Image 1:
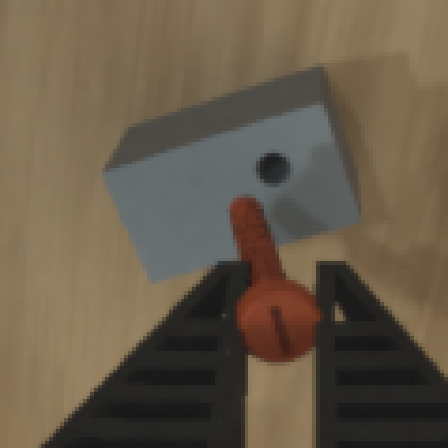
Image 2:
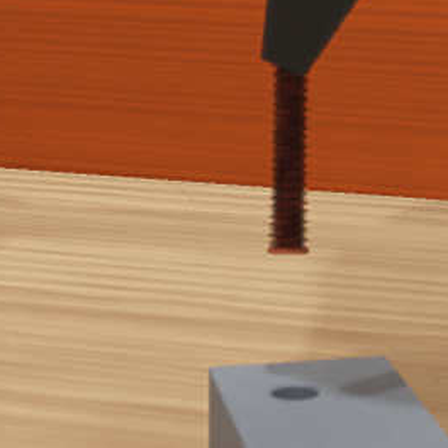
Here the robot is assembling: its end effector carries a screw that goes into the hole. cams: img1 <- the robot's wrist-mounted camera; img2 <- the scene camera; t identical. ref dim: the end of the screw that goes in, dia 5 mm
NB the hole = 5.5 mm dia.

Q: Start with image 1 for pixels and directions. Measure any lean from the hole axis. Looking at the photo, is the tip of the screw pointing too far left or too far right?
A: It's pointing too far left.
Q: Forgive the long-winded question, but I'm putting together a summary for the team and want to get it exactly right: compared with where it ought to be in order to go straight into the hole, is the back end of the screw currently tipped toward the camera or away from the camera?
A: Toward
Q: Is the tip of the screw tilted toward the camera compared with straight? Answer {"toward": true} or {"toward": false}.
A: {"toward": false}
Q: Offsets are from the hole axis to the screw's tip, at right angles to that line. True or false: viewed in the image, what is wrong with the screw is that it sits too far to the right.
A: False
